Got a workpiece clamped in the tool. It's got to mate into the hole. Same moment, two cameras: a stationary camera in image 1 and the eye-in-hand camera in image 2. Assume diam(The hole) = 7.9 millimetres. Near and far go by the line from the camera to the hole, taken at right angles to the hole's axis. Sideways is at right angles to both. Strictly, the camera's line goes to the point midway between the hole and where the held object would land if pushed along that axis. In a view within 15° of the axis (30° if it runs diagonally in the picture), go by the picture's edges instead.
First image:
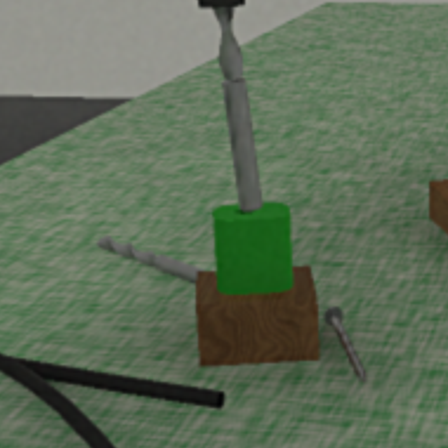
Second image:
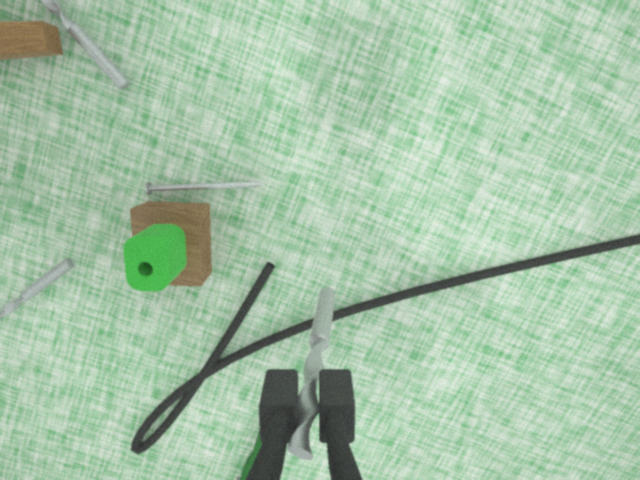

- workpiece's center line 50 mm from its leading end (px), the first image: [229, 48]
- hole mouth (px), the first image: [244, 210]
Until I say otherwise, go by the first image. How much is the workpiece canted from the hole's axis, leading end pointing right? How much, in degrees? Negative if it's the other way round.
5
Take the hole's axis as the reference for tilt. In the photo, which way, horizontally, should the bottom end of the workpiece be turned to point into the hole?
Left
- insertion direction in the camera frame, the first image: [0.03, 0.94, 0.33]
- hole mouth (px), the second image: [144, 269]
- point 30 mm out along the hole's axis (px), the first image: [240, 135]
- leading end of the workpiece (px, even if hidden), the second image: [327, 293]
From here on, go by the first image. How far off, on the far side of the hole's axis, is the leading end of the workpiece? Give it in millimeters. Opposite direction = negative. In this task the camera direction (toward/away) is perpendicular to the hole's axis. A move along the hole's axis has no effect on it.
-95.1
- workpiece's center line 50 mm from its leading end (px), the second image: [316, 359]
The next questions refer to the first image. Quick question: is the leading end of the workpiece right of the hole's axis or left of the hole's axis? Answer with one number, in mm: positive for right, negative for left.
2.4
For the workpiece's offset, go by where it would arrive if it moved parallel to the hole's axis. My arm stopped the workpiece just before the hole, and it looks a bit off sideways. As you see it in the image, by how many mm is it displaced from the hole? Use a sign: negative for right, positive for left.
-2.4 mm
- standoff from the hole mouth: 27.4 mm
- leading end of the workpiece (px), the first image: [251, 209]
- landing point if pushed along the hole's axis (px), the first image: [255, 291]
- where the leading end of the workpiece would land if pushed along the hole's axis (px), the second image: [326, 273]
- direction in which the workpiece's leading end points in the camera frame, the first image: [0.12, 0.96, 0.24]
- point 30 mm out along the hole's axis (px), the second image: [118, 291]
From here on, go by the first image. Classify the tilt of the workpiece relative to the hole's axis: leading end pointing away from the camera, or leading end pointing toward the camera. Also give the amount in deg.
toward, 5 degrees
